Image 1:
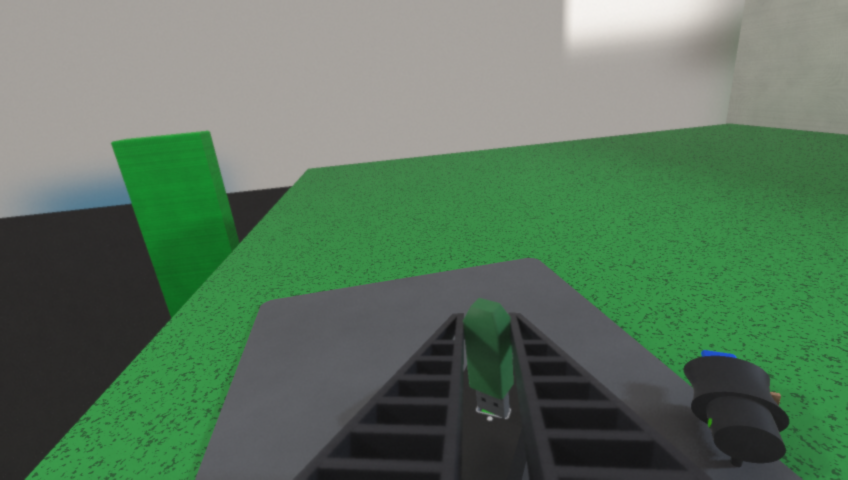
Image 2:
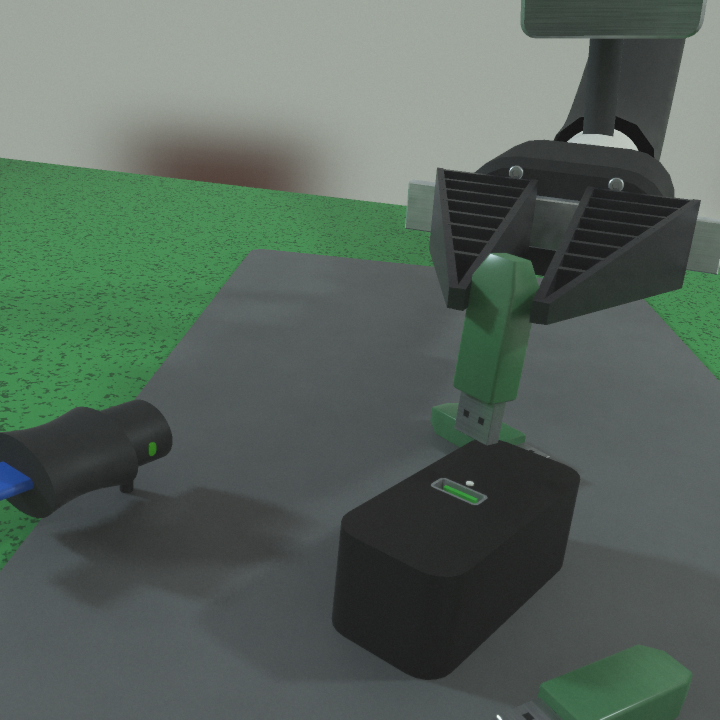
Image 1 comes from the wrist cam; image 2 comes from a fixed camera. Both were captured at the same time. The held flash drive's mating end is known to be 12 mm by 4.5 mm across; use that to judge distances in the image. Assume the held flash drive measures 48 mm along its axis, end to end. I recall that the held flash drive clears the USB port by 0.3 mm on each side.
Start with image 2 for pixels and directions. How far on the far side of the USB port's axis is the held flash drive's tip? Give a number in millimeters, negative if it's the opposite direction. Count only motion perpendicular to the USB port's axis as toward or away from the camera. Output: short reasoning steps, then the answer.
Image 2: bottom at [475, 436], USB port at [458, 491]
Image 1: bottom at [493, 409], USB port at [493, 409]
Let g be the gap along the axis, d the offset away from image 2's camera, and s the offset to the right in image 2
s ≈ 2.1 mm
In image 2 it looks 14.9 mm out along the axis: 0.88 g + 0.47 d = 14.9
In image 1 it looks 0.2 mm out along the axis: 0.73 g - 0.67 d - 0.13 s = 0.2
Solving: g = 10.9 mm, d = 11.2 mm
Answer: 11.2

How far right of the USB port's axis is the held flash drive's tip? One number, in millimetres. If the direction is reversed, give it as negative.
2.1

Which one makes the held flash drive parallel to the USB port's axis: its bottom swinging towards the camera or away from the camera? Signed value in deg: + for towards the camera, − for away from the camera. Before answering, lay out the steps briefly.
If it were straight, the held flash drive would be seen about 65° from end-on
It's seen about 68° from end-on
Its top leans 68 - 65 = 3° away from the camera, so its bottom points towards the camera
Answer: -3

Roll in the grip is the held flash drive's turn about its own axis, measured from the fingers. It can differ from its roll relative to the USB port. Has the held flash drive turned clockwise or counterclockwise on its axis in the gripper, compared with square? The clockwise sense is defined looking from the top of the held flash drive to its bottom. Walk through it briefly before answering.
Across its bottom, its midline runs from [459, 427] to [492, 445]
Square in the fingers, that would run from [453, 430] to [497, 441]
So it's rolled about 31° clockwise
Answer: Clockwise

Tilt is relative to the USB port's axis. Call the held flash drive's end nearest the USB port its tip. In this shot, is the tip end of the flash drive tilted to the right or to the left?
It's tilted to the left.

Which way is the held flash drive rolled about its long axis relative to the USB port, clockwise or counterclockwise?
Clockwise

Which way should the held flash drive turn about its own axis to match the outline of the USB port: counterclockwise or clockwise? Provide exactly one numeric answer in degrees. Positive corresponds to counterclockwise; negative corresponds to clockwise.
13

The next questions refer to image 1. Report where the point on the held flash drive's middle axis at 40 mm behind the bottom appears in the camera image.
[486, 324]

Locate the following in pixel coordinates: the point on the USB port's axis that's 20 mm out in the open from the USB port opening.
[491, 371]

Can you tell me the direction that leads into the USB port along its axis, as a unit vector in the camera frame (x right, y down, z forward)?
[0.09, 0.93, 0.35]

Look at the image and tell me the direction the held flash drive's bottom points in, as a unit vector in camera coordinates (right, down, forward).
[0.12, 0.91, 0.39]

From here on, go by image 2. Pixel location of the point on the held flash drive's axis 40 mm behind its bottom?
[504, 288]

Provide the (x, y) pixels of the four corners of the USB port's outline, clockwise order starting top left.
[432, 485], [443, 478], [485, 496], [475, 504]

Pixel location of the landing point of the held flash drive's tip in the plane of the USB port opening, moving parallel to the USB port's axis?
[469, 472]

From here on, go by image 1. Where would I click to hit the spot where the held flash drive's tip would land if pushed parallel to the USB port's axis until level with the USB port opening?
[494, 430]

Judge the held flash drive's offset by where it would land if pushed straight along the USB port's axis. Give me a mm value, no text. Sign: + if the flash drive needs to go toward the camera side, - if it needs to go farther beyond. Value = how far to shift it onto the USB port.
-11.4

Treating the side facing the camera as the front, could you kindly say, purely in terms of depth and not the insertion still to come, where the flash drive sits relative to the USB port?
In front of it
